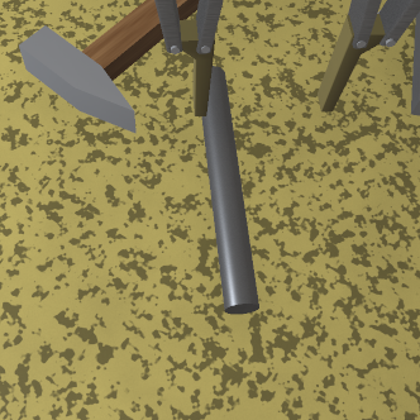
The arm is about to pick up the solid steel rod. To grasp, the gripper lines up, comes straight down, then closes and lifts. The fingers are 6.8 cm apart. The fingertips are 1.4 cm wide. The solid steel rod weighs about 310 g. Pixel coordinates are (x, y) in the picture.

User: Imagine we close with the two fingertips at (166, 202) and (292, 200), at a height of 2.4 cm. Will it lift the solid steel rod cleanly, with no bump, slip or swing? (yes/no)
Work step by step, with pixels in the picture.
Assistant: Way in: clear.
Between the pads: nothing. They close 0.6 cm short of it.
Answer: no
